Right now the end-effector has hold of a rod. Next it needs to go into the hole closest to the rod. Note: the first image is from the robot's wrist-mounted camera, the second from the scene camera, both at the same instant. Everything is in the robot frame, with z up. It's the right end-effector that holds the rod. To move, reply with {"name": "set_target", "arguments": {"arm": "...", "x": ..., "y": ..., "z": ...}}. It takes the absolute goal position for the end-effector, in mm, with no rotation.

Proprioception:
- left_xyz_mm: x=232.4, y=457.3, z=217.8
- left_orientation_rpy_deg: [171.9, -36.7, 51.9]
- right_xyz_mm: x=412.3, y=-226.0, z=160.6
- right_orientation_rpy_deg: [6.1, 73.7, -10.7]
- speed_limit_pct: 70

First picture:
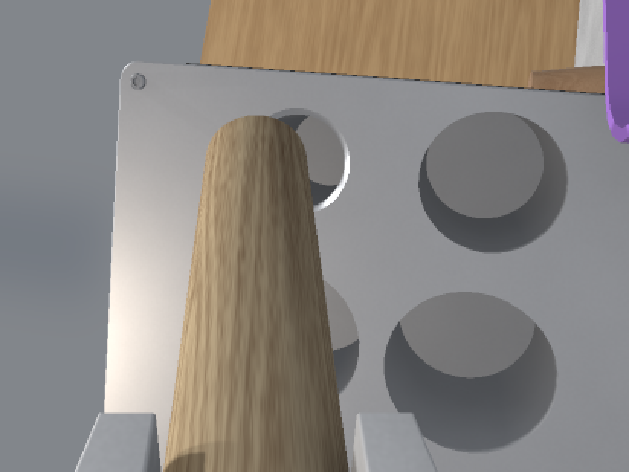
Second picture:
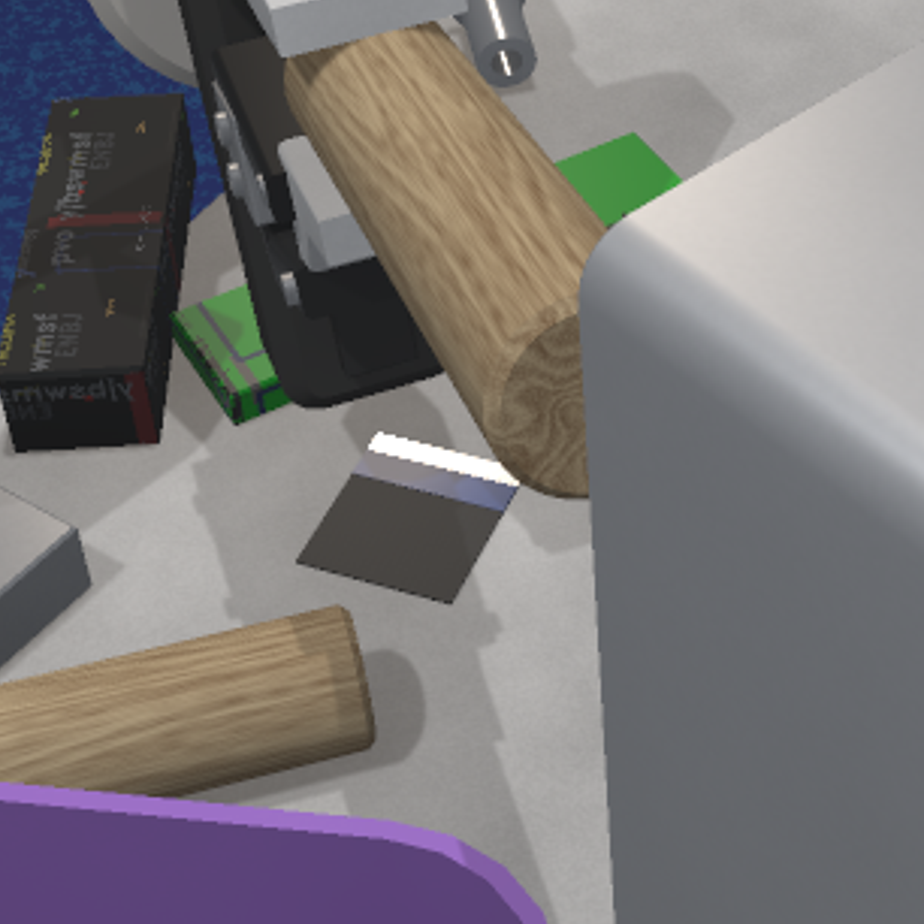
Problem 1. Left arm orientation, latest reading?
[171.9, -36.7, 51.9]
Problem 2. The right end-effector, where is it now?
x=412.3, y=-226.0, z=160.6
